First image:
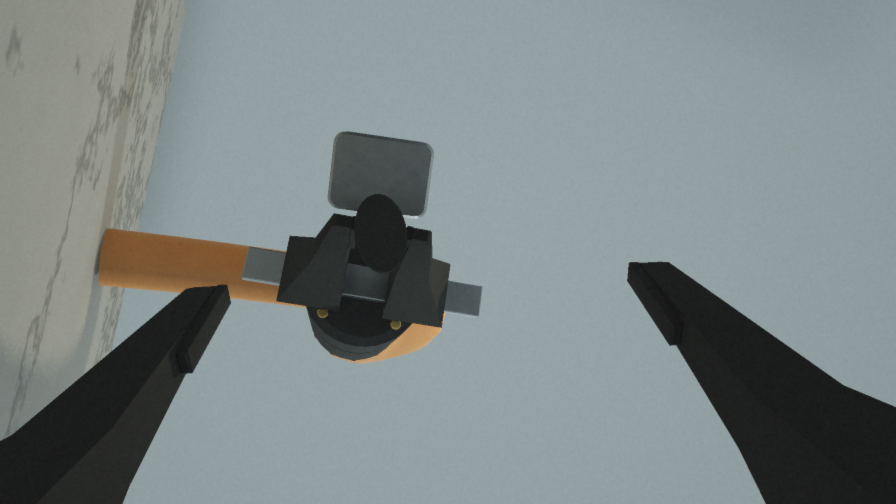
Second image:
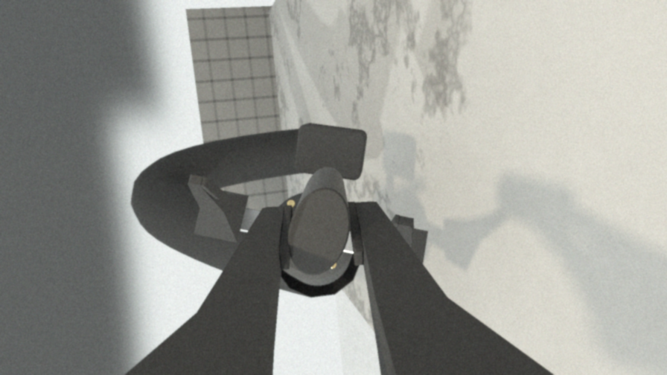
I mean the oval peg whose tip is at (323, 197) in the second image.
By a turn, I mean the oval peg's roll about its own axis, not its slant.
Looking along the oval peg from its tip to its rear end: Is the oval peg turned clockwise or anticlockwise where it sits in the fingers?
Anticlockwise

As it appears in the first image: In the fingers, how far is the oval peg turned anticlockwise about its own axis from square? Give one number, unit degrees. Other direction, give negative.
18

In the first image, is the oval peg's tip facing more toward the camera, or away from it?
Toward
